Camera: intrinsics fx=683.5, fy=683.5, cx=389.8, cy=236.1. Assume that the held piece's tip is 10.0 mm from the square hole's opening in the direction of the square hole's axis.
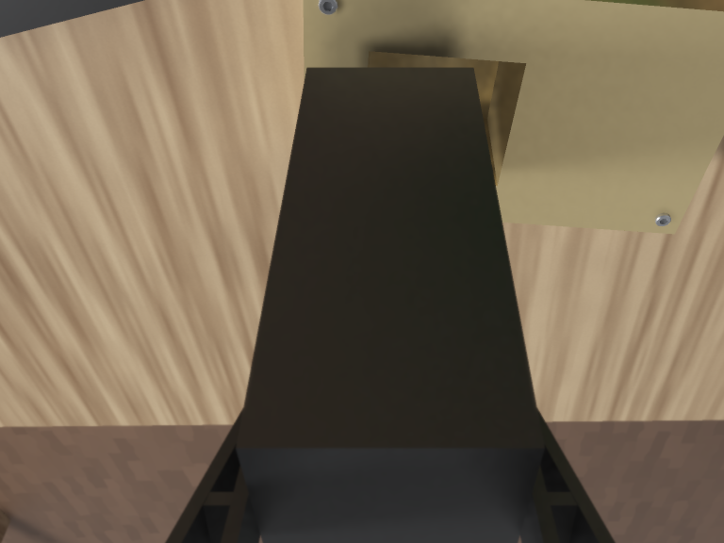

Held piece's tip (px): (390, 137)
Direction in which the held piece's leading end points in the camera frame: [0.00, -0.67, 0.74]
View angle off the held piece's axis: 34°
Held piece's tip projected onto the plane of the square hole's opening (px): (391, 113)
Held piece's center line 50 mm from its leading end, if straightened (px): (385, 296)
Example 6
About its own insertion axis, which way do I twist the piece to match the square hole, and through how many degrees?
Clockwise, through 4 degrees.
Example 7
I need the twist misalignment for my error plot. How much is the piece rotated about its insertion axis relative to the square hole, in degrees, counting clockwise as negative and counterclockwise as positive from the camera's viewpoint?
4°
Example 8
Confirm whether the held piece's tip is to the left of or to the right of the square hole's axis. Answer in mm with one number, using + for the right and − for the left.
-12
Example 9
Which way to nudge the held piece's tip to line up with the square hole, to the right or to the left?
Right
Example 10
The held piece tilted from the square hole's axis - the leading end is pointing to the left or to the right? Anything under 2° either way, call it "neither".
neither
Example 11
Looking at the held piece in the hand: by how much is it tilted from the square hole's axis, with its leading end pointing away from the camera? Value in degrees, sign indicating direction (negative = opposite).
+1
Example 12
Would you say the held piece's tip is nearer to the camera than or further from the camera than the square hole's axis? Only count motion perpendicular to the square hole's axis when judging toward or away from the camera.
Nearer
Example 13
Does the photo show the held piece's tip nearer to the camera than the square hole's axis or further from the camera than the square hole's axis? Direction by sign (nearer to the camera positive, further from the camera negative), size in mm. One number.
+3
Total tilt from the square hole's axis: 2°
